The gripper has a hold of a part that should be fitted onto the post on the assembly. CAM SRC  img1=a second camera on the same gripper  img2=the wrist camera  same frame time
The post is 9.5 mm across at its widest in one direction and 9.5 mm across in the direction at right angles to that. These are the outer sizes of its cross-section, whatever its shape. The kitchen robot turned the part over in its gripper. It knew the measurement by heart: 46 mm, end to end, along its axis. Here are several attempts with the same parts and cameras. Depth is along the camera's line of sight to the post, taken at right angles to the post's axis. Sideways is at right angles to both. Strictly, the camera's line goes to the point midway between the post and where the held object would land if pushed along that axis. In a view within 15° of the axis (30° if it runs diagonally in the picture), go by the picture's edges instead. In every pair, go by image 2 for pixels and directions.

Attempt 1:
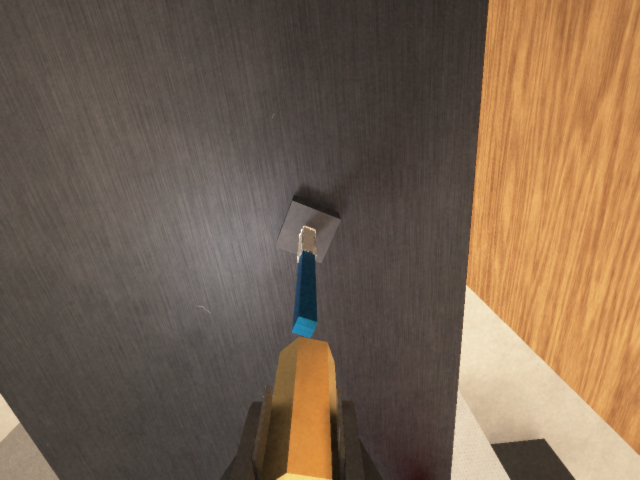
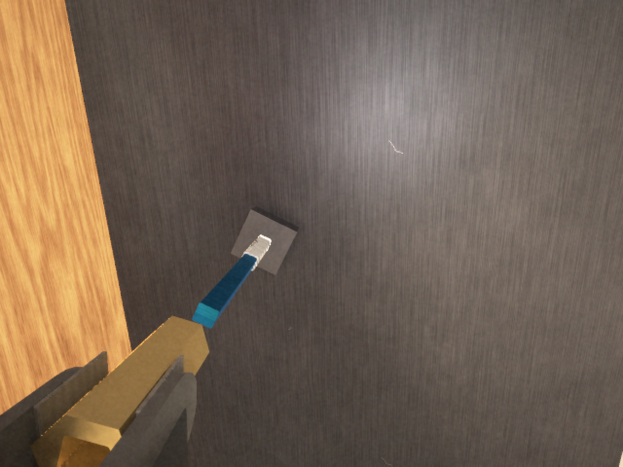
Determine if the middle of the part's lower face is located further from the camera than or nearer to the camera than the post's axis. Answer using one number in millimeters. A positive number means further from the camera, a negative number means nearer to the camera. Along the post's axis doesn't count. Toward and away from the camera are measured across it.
1
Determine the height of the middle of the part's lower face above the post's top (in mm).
19 mm

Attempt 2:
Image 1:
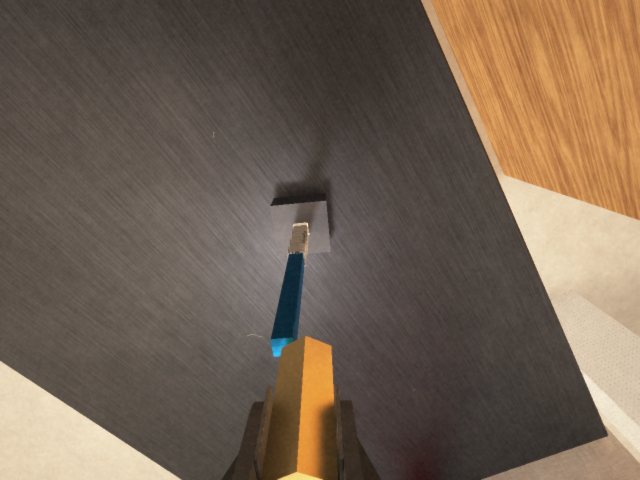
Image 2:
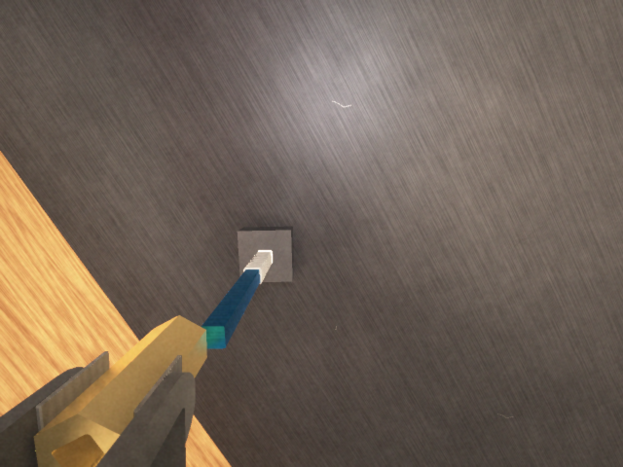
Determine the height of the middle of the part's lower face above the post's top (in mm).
5 mm

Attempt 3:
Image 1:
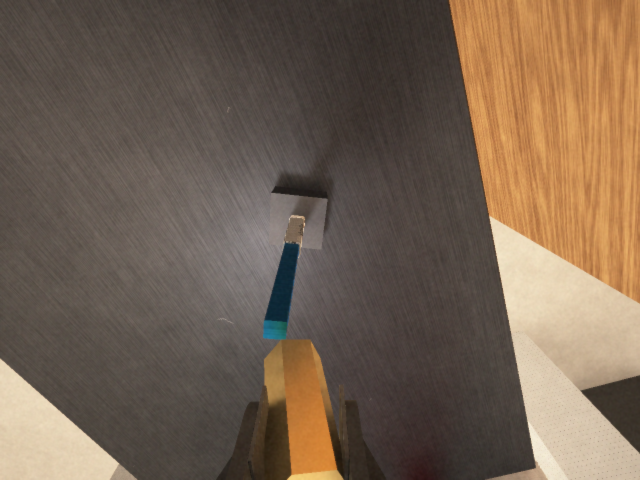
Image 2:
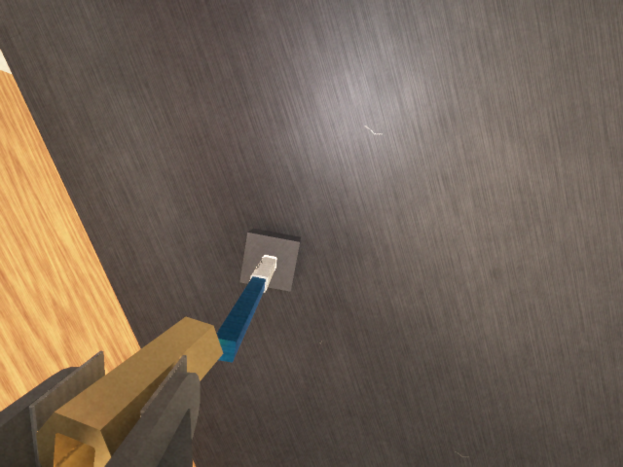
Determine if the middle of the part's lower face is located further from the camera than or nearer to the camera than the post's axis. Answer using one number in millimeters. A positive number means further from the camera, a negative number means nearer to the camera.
-3
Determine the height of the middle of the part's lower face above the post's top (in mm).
8 mm

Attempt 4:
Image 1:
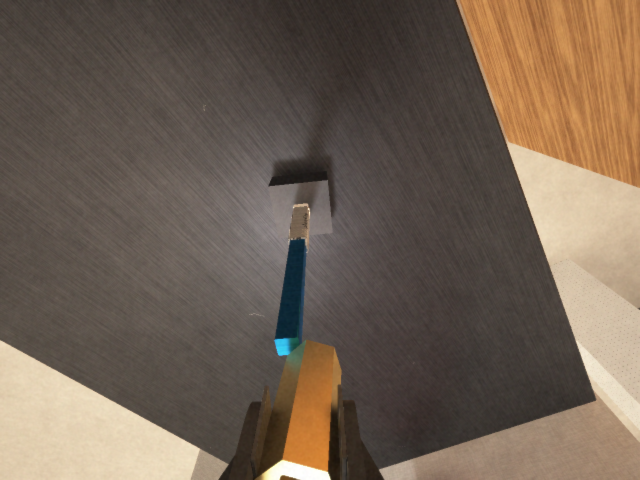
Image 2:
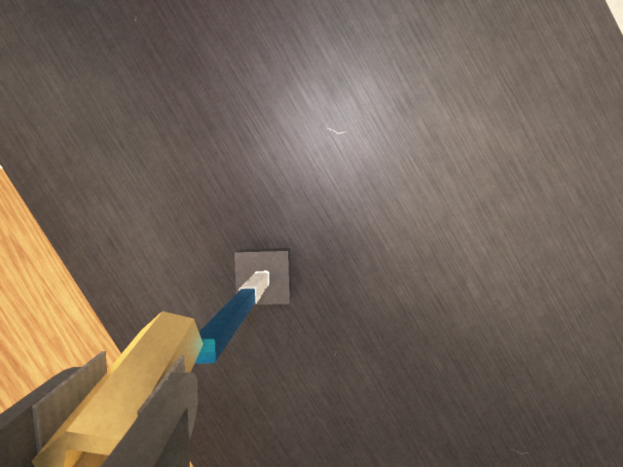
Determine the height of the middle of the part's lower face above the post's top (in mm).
3 mm
